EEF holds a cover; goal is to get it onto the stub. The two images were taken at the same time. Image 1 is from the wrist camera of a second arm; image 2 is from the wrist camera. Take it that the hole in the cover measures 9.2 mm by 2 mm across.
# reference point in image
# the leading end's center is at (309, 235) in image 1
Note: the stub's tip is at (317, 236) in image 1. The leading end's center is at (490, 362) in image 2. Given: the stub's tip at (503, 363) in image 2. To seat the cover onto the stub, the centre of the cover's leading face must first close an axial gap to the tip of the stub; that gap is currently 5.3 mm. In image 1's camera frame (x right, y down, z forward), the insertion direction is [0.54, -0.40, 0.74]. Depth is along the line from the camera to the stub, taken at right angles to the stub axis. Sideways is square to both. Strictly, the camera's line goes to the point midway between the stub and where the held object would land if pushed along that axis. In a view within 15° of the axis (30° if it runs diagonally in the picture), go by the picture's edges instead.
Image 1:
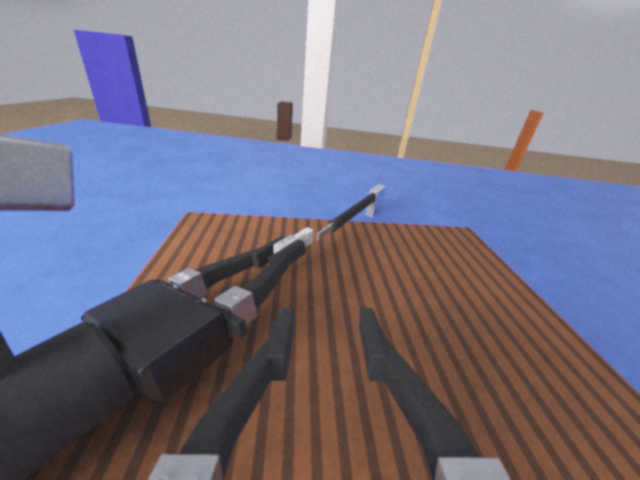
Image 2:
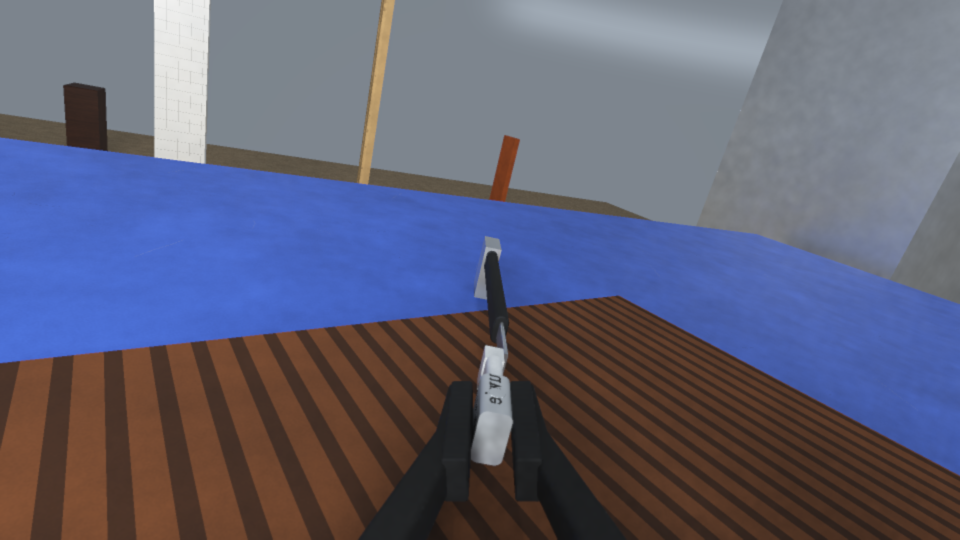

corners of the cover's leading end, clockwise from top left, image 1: (307, 227), (313, 229), (312, 242), (306, 240)
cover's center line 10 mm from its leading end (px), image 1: (303, 238)
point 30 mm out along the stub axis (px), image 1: (300, 249)
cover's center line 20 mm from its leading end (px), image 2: (490, 390)
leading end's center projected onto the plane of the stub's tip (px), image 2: (490, 356)
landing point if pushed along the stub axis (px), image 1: (312, 233)
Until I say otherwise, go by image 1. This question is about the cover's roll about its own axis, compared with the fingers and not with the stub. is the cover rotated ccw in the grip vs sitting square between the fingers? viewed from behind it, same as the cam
no
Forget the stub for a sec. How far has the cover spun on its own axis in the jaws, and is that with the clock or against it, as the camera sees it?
12.5 degrees with the clock
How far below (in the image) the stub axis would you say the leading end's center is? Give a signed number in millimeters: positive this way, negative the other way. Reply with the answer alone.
-6
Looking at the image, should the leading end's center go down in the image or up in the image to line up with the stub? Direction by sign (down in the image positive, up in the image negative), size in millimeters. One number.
6
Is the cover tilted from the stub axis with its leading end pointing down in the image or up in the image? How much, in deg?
down, 1.7 degrees
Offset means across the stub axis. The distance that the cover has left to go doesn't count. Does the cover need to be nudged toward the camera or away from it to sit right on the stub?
Toward it
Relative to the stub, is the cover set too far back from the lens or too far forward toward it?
Too far back from the lens, 3 mm.
